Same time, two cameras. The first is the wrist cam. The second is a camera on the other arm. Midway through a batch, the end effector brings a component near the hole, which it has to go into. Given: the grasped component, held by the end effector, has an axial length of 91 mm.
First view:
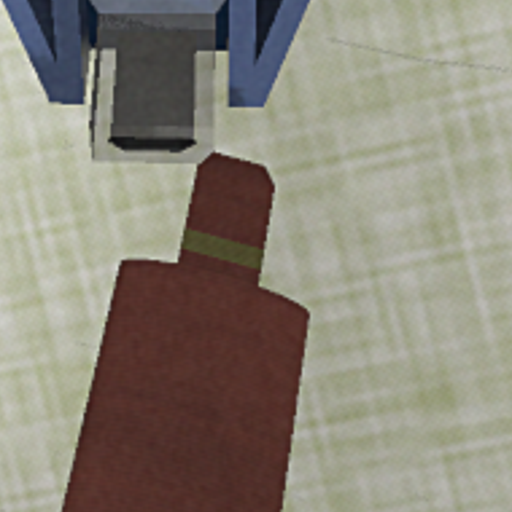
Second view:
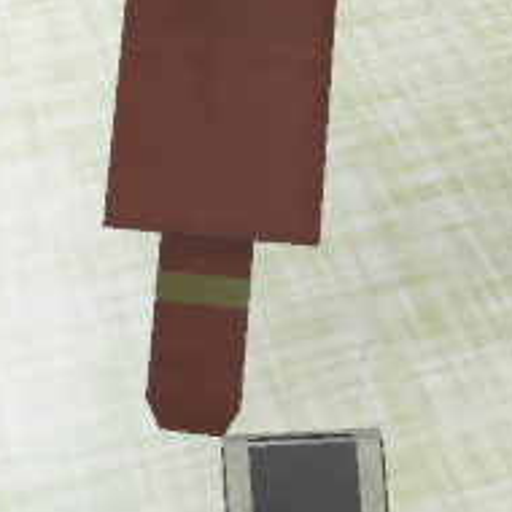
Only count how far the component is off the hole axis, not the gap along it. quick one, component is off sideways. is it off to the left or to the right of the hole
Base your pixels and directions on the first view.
to the right
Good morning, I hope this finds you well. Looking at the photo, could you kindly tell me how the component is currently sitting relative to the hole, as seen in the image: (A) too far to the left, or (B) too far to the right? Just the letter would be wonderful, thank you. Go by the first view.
B
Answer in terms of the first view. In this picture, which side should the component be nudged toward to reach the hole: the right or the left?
It should be nudged toward the left.
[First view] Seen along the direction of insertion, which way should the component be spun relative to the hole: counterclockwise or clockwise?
It should be spun counterclockwise.
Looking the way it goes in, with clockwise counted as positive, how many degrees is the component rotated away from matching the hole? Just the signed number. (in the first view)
+13
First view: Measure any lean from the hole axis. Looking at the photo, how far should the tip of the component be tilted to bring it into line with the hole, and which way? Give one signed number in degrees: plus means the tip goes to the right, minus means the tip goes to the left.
-8°
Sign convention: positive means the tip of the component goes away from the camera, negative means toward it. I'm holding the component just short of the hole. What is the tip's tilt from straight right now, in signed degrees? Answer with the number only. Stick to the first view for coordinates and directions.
-4
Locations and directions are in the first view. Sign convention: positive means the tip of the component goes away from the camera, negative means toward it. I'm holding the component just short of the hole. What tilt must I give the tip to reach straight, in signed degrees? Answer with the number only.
4
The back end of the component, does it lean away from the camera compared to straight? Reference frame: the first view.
Yes
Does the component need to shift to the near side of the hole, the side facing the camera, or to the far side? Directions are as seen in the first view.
near
